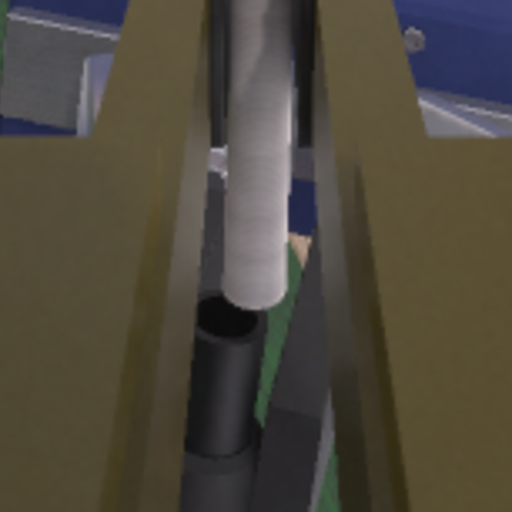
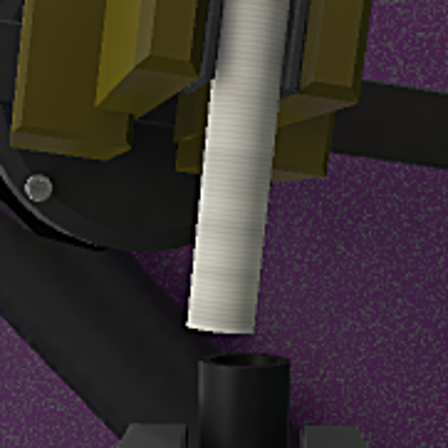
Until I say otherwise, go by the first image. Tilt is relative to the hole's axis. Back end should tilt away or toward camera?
away

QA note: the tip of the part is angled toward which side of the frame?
Right

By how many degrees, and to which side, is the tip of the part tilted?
6° to the right

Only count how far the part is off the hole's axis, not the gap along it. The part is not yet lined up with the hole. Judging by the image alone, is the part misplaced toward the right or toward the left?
Toward the right
